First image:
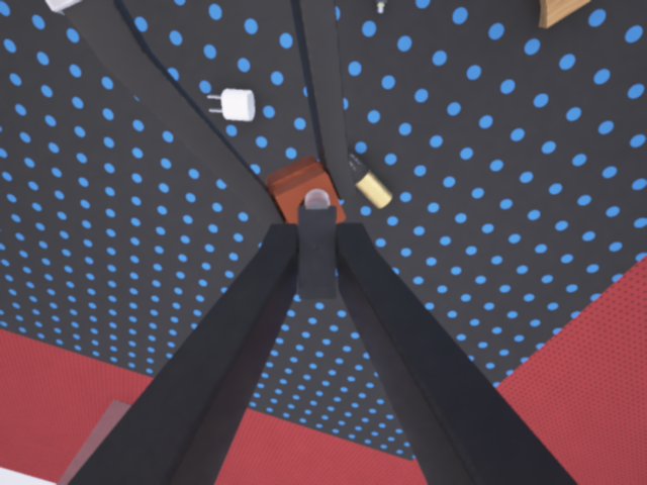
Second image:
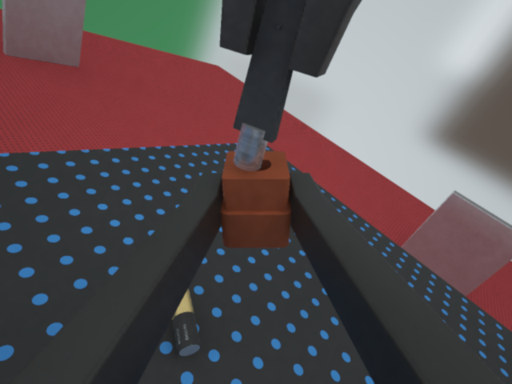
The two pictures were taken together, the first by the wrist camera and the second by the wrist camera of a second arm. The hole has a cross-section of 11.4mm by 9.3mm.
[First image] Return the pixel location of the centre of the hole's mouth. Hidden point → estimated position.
[312, 208]

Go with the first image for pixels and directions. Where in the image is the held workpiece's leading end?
[317, 200]

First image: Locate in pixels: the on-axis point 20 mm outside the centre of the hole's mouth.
[323, 226]

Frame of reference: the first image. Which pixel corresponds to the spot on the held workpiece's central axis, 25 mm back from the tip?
[317, 227]

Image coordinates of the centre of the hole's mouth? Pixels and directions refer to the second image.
[255, 163]

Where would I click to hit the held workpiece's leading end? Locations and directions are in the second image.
[247, 164]

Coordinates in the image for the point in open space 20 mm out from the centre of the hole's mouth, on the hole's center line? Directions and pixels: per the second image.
[255, 109]

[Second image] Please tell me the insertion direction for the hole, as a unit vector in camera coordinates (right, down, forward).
[0.00, 0.85, 0.53]

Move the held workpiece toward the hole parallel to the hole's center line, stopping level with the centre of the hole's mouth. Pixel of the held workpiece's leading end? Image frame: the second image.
[247, 167]

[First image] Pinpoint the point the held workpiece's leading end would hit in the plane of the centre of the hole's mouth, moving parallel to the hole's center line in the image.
[316, 199]

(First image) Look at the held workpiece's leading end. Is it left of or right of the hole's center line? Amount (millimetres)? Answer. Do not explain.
2 mm right

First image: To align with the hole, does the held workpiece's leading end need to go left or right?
Left

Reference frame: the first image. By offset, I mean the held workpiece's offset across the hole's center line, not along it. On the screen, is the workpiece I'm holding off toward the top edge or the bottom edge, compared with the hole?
top

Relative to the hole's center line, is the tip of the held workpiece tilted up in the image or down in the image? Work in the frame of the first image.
Up

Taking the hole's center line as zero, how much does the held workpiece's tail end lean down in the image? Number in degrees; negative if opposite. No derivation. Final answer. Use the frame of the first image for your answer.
4

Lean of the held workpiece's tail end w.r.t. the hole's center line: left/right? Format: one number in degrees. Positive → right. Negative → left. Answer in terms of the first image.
-13

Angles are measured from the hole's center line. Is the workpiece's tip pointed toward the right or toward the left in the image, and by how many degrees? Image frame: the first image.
Toward the right, 13°

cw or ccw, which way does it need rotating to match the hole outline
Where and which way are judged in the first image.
ccw
